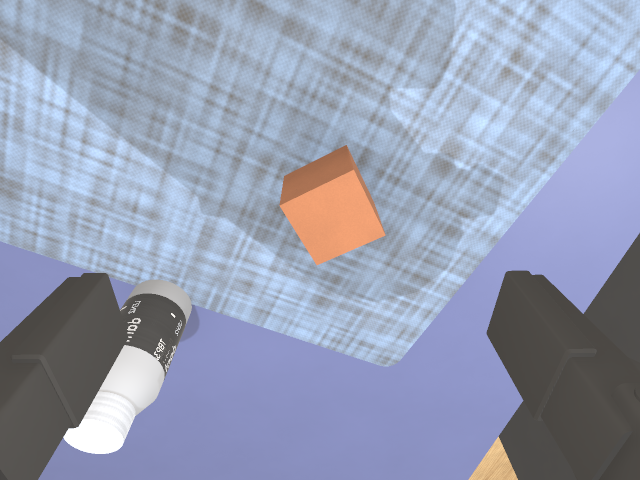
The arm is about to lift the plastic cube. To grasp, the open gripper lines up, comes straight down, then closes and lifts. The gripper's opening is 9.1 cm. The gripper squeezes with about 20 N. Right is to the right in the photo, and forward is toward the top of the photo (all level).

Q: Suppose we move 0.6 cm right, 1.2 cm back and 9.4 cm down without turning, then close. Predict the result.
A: The fingers miss it, and close on air.

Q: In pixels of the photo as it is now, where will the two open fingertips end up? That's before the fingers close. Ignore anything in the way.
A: (225, 194) and (418, 194)

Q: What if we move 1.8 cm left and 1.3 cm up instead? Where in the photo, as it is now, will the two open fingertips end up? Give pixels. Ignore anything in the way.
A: (4, 348) and (434, 344)

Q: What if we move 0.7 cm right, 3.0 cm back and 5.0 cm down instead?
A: (212, 280) and (441, 279)
